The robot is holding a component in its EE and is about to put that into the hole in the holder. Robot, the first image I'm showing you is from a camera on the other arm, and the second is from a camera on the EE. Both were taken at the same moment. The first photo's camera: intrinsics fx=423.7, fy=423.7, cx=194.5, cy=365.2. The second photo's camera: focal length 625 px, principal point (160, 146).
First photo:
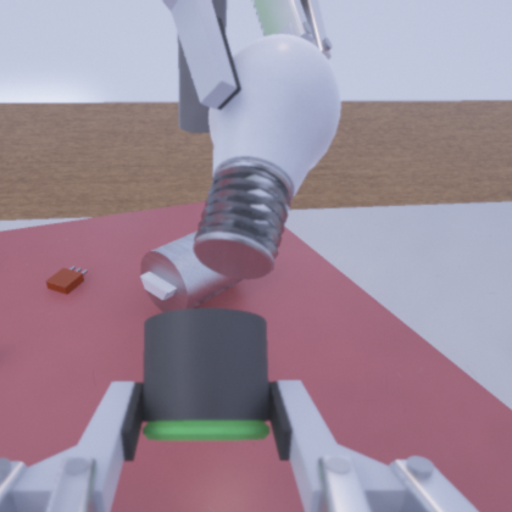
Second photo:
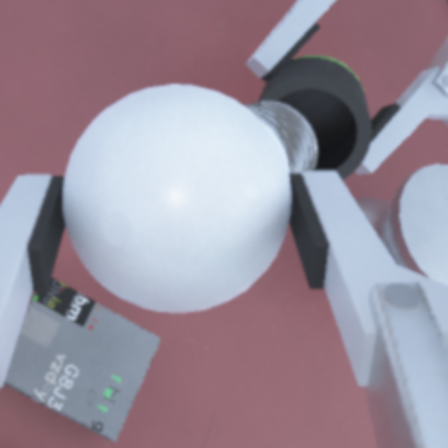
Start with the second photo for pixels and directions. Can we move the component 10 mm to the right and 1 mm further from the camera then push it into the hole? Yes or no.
No. Swing the component's rear end 15.3° to the right and 6.2° further from the camera, pivoting on its leading end. Then make that move, and slide it straight in.
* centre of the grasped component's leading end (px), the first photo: (232, 260)
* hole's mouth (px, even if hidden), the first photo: (205, 325)
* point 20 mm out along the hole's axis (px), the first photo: (204, 257)
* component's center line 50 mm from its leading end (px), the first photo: (270, 123)
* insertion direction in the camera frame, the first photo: [0.01, 0.99, -0.15]
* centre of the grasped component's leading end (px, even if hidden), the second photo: (270, 148)
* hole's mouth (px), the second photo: (309, 133)
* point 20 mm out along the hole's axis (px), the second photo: (307, 156)
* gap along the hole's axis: 21 mm
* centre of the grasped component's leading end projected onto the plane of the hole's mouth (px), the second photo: (276, 125)
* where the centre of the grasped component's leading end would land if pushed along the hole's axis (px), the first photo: (233, 328)
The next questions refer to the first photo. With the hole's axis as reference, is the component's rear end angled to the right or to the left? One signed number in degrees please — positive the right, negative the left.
15.7
